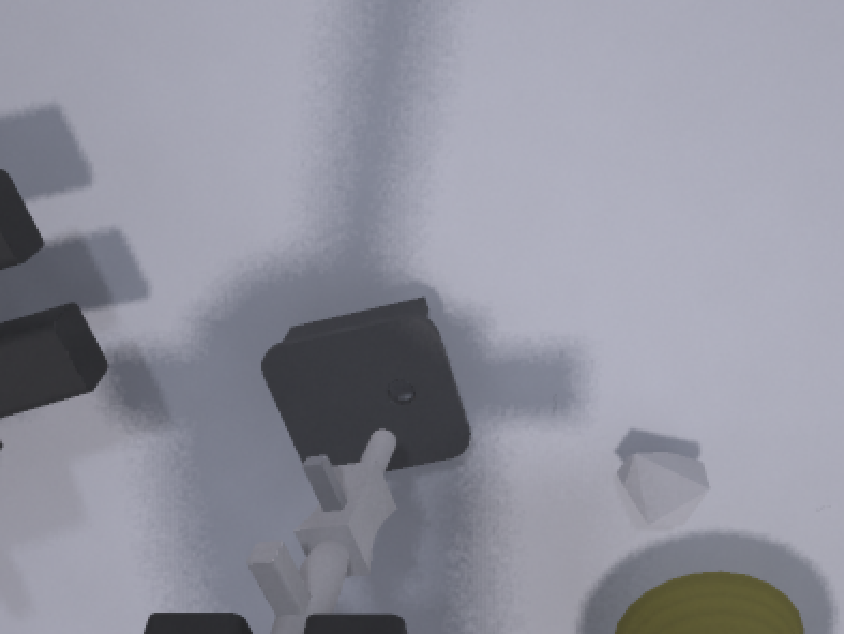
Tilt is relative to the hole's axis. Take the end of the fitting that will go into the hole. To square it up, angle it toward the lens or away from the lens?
Away from the lens
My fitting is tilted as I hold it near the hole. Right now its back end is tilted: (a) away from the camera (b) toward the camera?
a
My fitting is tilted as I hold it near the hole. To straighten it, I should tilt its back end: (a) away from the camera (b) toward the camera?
b
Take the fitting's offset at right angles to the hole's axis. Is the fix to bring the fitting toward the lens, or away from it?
Toward the lens, 1 mm.
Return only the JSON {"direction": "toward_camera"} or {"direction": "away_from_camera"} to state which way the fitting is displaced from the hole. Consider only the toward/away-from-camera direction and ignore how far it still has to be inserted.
{"direction": "away_from_camera"}
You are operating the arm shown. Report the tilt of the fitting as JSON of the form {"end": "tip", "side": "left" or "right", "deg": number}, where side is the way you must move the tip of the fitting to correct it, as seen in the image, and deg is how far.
{"end": "tip", "side": "left", "deg": 5.2}
